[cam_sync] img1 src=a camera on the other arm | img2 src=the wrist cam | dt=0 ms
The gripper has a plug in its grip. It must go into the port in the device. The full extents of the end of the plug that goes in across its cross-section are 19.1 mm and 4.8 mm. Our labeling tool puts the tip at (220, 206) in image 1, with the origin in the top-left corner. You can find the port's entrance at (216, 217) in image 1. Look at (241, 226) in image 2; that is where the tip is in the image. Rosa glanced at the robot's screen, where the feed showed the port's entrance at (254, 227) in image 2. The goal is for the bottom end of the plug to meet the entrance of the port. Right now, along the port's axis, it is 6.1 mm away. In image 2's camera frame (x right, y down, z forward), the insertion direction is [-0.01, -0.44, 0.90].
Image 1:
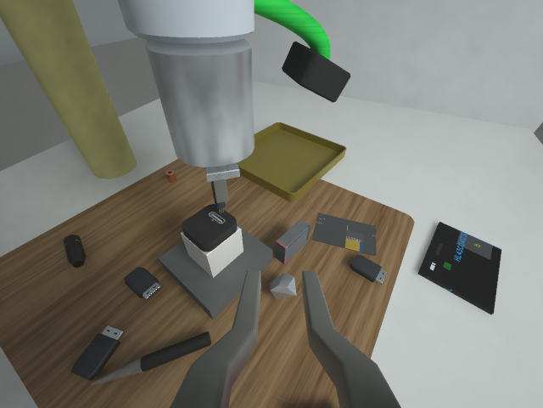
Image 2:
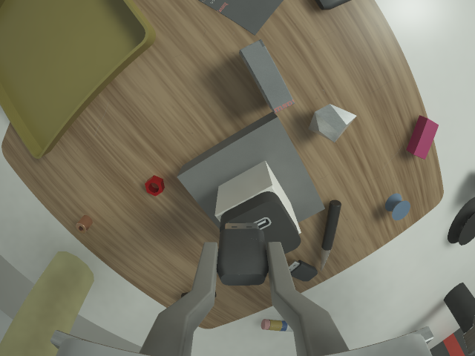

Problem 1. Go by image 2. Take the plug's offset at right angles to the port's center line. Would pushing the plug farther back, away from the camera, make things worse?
No
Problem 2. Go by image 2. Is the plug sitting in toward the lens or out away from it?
in
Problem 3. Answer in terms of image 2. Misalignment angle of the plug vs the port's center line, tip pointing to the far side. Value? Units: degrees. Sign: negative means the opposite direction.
+1
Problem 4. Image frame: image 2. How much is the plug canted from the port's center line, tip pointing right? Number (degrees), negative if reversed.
0
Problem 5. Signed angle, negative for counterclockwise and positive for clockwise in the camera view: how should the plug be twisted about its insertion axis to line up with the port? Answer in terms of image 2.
-32°
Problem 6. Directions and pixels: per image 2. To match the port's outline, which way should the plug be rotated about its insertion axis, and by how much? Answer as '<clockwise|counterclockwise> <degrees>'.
counterclockwise 32
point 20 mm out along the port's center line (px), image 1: (213, 203)
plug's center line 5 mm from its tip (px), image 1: (219, 203)
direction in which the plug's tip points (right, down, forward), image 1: [-0.04, 0.73, 0.68]
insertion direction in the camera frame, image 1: [-0.03, 0.72, 0.69]
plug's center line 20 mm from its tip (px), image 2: (242, 249)
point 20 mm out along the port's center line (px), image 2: (257, 249)
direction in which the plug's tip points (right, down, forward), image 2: [0.00, -0.43, 0.90]
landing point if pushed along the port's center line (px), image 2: (241, 219)
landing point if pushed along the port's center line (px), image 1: (221, 211)
